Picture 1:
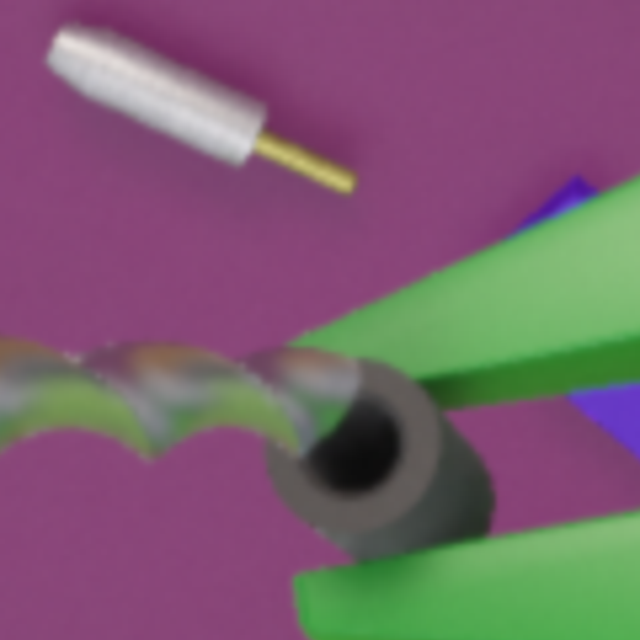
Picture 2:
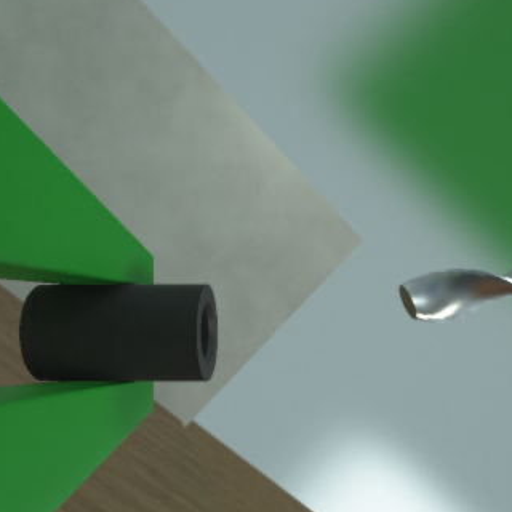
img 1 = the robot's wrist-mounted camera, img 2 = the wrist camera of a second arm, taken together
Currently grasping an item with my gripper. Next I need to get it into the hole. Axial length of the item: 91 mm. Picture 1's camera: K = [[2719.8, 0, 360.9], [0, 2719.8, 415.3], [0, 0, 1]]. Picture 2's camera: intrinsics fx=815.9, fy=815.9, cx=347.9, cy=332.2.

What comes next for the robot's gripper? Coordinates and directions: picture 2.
Swing the item's rear end 9° down in the image and 16° towards the camera, pivoting on its leading end. Move the item 4.4 mm down in the image and 4.3 mm away from the camera. Then guide it straight in.
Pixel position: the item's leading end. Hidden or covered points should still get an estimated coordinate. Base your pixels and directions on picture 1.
[325, 401]
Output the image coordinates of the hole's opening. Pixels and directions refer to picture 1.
[351, 444]
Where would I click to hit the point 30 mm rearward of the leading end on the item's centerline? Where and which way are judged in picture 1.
[92, 400]
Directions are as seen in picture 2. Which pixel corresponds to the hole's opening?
[207, 332]
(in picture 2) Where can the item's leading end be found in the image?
[407, 302]
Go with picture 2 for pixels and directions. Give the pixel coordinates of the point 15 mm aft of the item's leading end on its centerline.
[503, 286]
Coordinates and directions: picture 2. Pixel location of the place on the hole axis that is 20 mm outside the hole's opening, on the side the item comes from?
[341, 332]
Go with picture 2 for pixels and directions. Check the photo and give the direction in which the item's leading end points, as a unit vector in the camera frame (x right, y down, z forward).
[-0.96, 0.16, -0.23]
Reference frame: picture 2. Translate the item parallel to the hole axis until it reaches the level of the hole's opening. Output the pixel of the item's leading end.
[201, 302]
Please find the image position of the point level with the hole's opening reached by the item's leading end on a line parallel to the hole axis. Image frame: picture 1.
[412, 485]
